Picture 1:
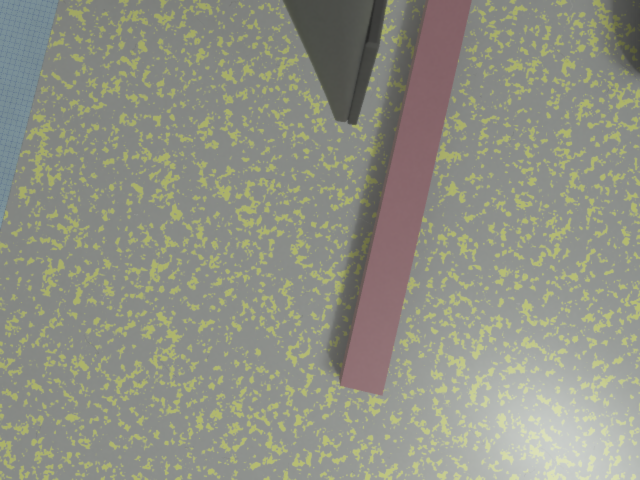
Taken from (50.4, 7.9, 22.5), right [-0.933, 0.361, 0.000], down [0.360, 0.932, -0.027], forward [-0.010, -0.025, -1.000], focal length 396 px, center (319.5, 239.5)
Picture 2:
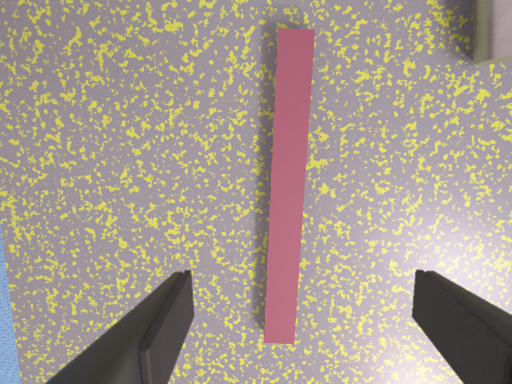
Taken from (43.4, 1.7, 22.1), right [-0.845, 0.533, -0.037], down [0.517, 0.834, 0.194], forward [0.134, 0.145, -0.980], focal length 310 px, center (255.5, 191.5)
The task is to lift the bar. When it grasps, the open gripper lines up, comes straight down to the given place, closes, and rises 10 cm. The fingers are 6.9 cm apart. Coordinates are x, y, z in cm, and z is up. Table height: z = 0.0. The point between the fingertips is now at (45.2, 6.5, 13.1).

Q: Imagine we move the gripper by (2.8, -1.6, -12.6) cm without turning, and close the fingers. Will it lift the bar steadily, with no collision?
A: No.
